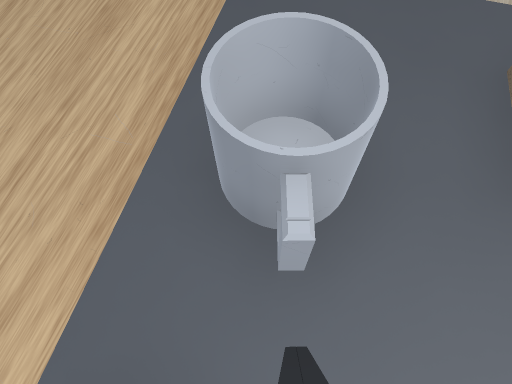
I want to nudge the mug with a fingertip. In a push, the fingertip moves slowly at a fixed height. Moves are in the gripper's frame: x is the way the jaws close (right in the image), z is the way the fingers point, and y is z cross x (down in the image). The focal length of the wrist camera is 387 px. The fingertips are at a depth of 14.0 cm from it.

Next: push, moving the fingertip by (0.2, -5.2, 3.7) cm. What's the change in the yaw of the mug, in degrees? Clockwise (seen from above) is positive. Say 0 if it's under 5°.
0

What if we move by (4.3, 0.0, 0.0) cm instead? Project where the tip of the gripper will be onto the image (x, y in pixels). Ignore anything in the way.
(415, 355)

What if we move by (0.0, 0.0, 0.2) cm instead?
(295, 353)

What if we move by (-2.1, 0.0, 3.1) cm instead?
(240, 316)
